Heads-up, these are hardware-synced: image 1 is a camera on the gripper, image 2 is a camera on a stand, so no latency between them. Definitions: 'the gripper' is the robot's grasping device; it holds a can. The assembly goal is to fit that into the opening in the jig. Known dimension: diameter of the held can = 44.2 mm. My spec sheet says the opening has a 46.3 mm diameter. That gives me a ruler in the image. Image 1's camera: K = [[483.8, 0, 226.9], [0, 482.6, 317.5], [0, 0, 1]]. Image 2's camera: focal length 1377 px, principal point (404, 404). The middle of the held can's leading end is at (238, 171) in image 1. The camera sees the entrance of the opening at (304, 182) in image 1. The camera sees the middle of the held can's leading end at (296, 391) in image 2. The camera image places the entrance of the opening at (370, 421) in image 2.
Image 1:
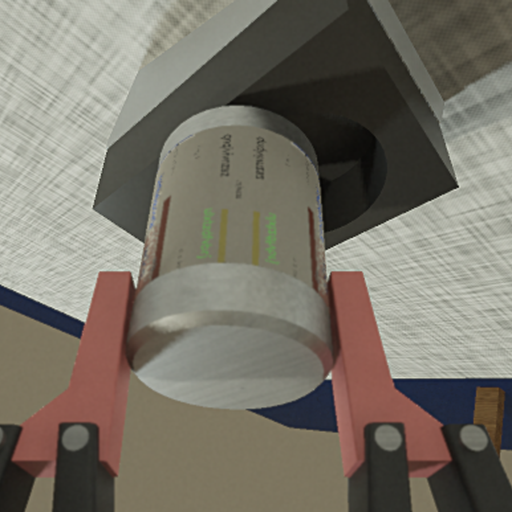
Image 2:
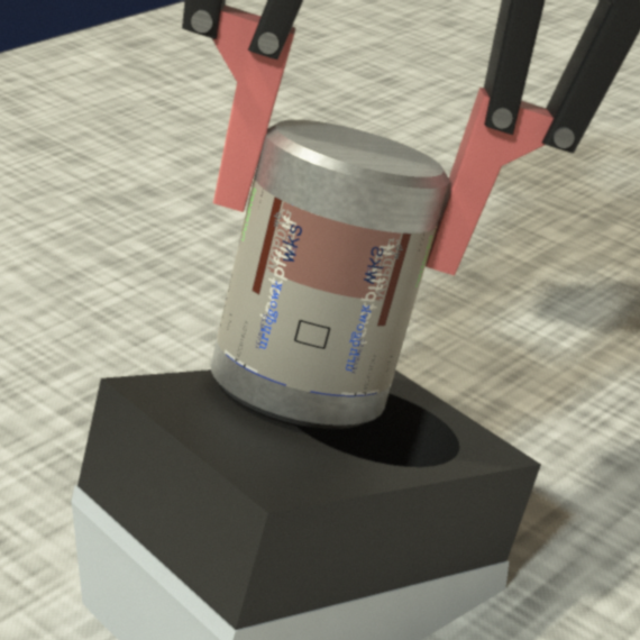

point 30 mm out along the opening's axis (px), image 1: (310, 263)
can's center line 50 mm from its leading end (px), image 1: (230, 322)
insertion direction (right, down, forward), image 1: [0.03, -0.85, 0.53]
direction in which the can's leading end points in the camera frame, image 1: [0.05, -0.85, 0.53]
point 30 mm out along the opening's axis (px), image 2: (403, 311)
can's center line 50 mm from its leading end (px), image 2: (346, 200)
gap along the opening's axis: 1.4 mm
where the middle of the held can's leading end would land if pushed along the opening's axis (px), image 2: (295, 396)
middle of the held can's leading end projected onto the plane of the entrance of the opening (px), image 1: (238, 168)
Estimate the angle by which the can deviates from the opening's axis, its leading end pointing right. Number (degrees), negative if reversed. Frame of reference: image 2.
1
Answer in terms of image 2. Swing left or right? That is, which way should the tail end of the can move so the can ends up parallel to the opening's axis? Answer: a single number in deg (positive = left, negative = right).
-1
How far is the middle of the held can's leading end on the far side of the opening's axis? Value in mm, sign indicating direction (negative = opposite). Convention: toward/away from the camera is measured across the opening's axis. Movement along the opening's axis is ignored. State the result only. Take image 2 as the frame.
2.6
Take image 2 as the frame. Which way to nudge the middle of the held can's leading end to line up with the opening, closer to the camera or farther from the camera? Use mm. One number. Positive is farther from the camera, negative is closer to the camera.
-2.6
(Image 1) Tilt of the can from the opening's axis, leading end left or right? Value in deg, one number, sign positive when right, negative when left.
1
